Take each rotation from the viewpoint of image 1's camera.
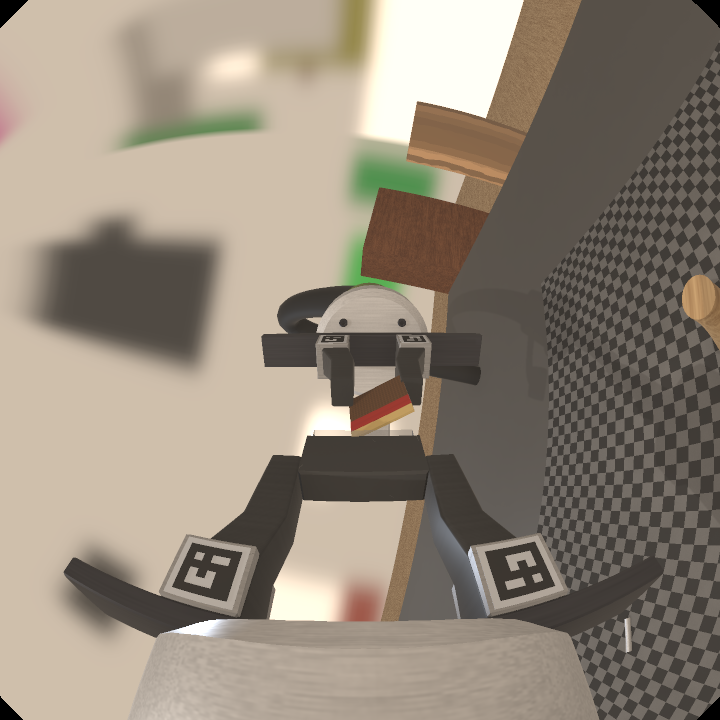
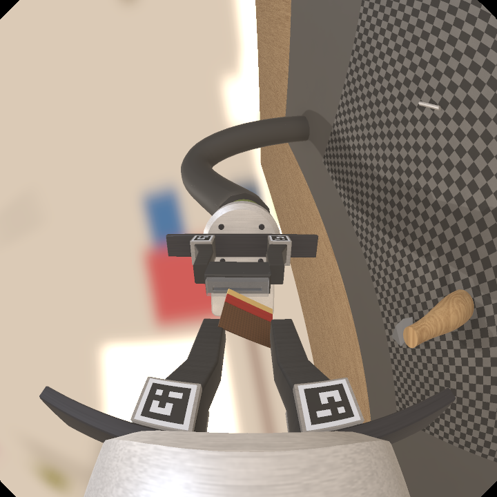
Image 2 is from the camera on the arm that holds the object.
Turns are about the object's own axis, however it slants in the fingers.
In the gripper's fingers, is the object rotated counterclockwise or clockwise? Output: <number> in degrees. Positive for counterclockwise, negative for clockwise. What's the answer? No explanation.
28
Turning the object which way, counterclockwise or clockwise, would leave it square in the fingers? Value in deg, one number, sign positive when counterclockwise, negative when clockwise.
-28
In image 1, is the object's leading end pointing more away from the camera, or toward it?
Toward
